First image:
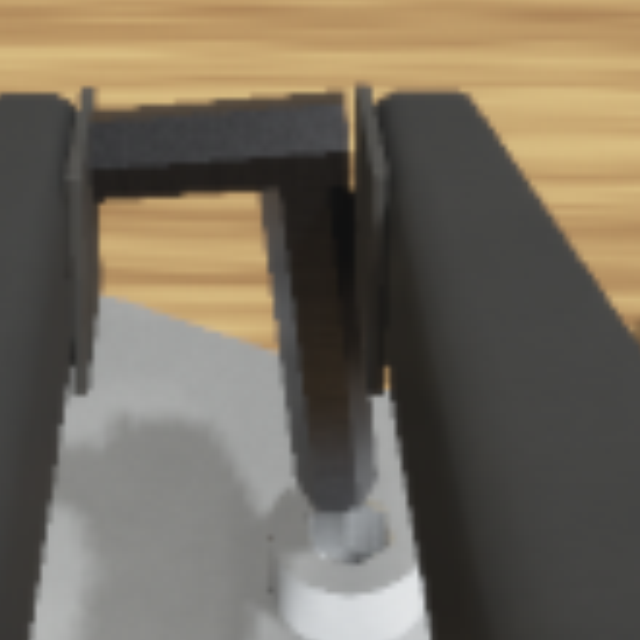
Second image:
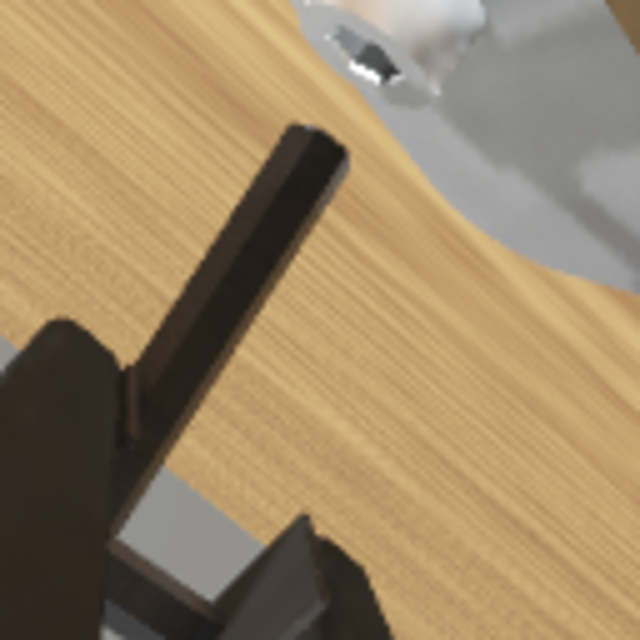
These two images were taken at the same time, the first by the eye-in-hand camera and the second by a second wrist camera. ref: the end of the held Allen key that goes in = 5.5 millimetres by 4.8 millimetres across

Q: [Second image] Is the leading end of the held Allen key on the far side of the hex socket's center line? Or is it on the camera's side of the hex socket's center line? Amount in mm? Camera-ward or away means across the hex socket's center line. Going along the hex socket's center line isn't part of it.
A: camera's side, 2 mm
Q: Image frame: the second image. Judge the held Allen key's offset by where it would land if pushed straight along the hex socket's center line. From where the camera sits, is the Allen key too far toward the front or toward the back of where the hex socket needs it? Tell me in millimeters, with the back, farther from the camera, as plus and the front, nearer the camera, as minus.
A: -2 mm
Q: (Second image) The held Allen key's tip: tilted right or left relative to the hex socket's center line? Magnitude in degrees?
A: left, 3 deg
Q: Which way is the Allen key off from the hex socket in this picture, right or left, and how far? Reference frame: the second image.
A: Right, 1 mm
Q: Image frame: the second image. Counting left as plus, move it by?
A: 1 mm
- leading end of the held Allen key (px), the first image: x=337, y=484
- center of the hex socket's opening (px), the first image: x=349, y=528
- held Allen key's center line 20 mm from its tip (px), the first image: x=317, y=298
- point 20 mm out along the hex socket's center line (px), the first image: x=345, y=342
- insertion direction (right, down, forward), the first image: [0.08, 0.71, 0.70]
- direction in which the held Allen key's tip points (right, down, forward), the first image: [0.13, 0.67, 0.73]
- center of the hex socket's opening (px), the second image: x=364, y=57
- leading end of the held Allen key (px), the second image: x=322, y=142
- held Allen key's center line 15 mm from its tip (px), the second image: x=210, y=317
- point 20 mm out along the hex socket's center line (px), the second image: x=203, y=277
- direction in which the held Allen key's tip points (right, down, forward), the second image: [0.53, -0.83, 0.15]
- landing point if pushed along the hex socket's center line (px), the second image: x=383, y=59
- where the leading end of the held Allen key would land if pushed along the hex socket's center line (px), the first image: x=338, y=550
